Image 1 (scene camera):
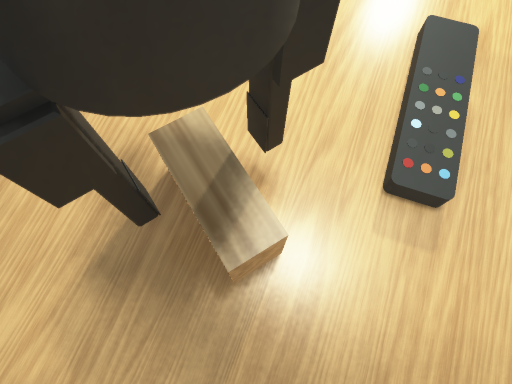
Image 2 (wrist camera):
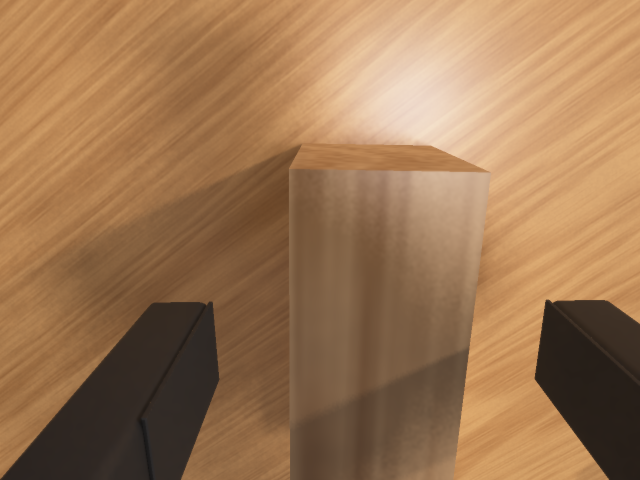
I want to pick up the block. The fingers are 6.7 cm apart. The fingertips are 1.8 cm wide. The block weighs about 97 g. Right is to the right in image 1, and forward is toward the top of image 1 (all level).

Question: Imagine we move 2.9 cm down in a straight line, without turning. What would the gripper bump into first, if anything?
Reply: Nothing
